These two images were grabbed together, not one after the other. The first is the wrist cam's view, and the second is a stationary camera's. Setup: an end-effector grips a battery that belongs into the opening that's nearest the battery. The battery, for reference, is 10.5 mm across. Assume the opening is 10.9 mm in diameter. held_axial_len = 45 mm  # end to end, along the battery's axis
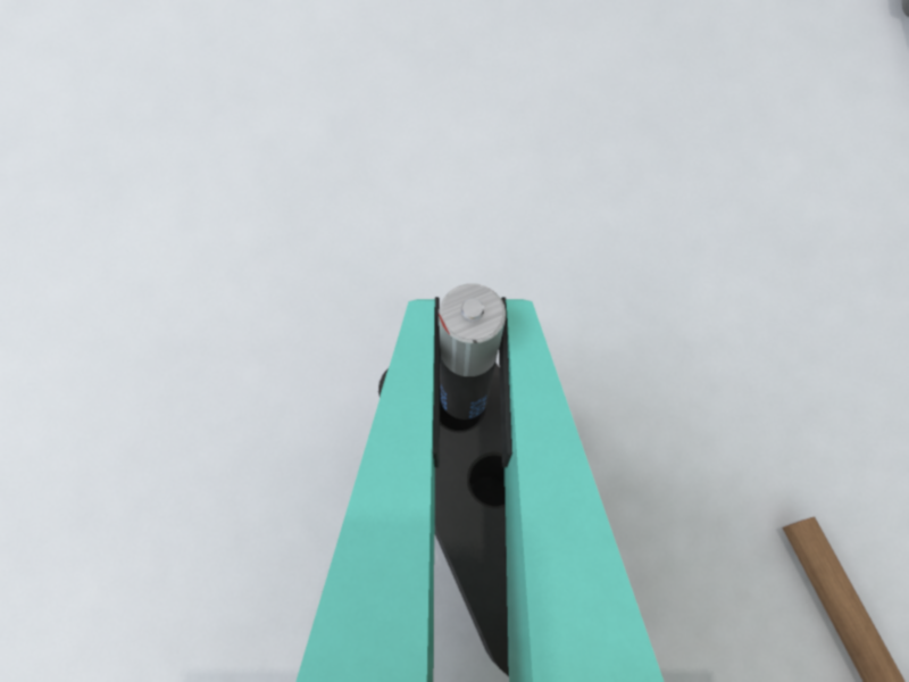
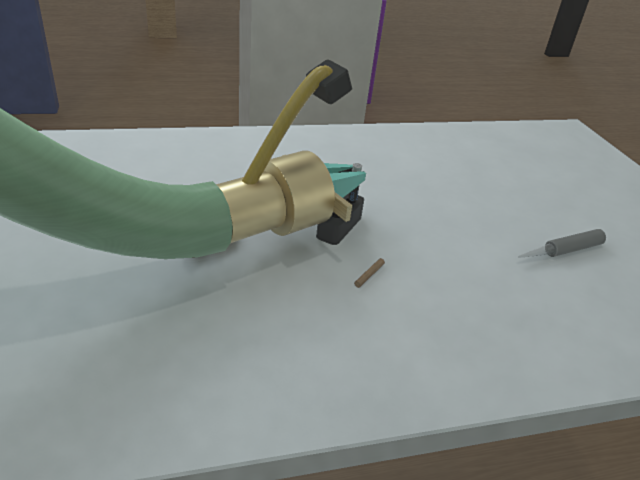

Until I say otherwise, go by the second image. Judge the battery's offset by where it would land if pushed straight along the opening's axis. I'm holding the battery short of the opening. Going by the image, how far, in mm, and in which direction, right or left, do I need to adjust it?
2 mm, left
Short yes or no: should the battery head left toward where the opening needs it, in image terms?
Yes
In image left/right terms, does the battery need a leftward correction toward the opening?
Yes
